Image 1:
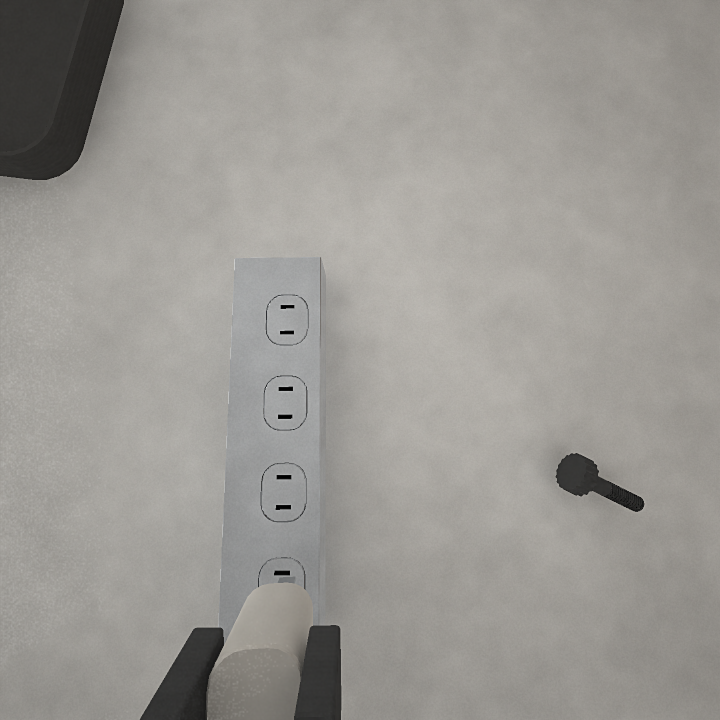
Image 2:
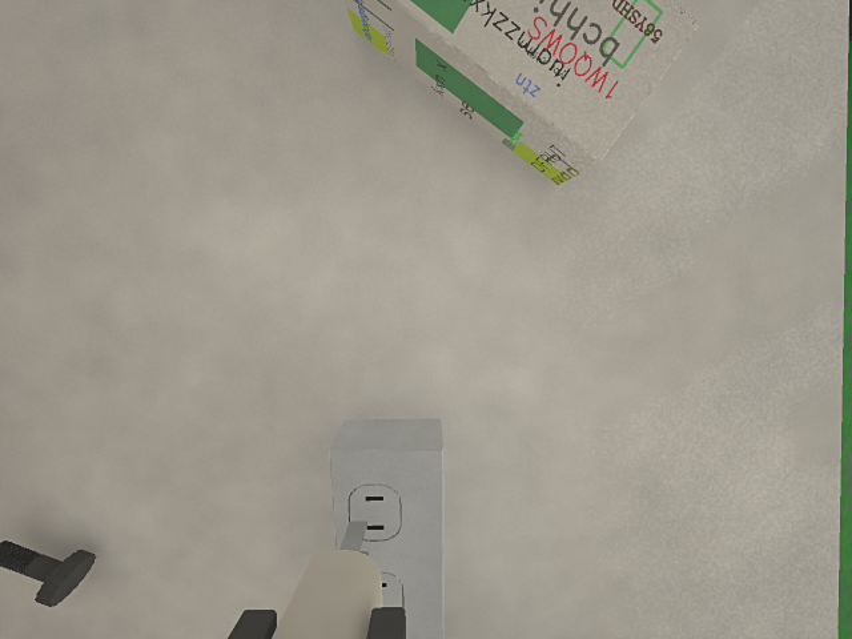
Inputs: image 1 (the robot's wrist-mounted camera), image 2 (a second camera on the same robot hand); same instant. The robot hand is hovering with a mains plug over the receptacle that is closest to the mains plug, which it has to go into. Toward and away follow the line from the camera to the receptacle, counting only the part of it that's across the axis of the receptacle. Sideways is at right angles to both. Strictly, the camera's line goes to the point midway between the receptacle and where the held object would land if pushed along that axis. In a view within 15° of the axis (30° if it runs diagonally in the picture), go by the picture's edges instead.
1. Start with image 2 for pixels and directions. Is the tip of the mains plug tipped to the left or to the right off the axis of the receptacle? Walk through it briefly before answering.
Tip at (359, 537)
30 mm back along its center line: (331, 632)
If it were straight, that would be at (338, 630)
The difference has a component of 6.3 px to the left
At about 3.71 px/mm, that's 6.3 / 3.71 = 1.7 mm
Its tail end leans asin(1.7 / 30) = 3° that way, so its tip points to the right
=> right
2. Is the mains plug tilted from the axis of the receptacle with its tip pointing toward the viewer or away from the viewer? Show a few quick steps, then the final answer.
If it were straight, the mains plug would be seen about 45° from end-on
It's seen about 47° from end-on
Its tail end leans 47 - 45 = 2° away from the viewer, so its tip points toward the viewer
=> toward
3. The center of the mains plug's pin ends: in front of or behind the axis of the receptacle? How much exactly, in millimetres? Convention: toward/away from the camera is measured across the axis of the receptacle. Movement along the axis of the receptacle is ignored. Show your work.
Image 2: tip at (359, 537), receptacle at (374, 513)
Image 1: tip at (287, 596), receptacle at (281, 589)
Let g be the gap along the axis, d the offset away from image 2's camera, and s the offset to the right in image 2
s ≈ -3.7 mm
In image 2 it looks 8.0 mm out along the axis: 0.67 g + 0.75 d + 0.01 s = 8.0
In image 1 it looks 1.2 mm out along the axis: 0.53 g - 0.84 d + 0.15 s = 1.2
Solving: g = 8.4 mm, d = 3.2 mm
=> behind, 3.2 mm
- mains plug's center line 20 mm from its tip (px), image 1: (276, 634)
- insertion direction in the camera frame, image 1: [0.00, 0.13, 0.99]
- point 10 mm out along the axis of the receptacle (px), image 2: (370, 534)
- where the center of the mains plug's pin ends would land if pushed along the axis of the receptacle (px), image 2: (363, 518)
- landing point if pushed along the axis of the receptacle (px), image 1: (292, 583)
